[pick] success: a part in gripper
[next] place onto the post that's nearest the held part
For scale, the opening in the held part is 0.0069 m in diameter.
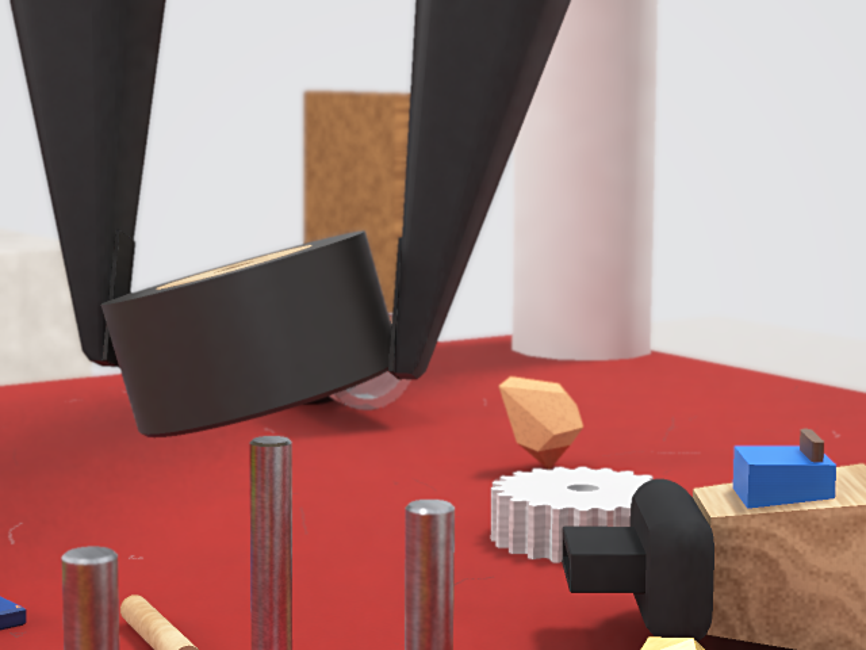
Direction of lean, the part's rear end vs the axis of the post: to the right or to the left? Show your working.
Bottom at [271, 397]
20 mm back along its center line: [236, 275]
If it were straight, that would be at [270, 271]
The difference has a component of 34.4 px to the left
At about 6.43 px/mm, that's 34.4 / 6.43 = 5.3 mm
Its rear end leans asin(5.3 / 20) = 15° that way, so its bottom points to the right
So: left
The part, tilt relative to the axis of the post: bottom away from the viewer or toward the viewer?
toward
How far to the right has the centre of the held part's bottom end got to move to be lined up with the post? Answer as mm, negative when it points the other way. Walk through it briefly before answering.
Bottom at [271, 397], post at [270, 439]
Gap along the axis ≈ 6.5 mm
Pushed straight on, it lands at [271, 437]
Its miss has a component of 1.1 px to the right
Scale that way ≈ 6.36 px/mm
Offset = 1.1 / 6.36 = 0.2 mm
So: -0.2
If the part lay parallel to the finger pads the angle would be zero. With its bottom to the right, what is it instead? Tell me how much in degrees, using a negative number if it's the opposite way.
16
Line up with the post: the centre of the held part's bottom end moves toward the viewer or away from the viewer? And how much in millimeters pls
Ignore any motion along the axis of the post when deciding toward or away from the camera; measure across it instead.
1.3 mm toward
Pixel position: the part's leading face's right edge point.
[401, 360]
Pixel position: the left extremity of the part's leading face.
[140, 434]
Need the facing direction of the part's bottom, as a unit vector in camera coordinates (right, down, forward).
[0.26, 0.96, 0.10]
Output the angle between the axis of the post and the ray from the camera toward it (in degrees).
78
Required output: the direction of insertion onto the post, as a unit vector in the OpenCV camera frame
[-0.01, 0.99, 0.14]
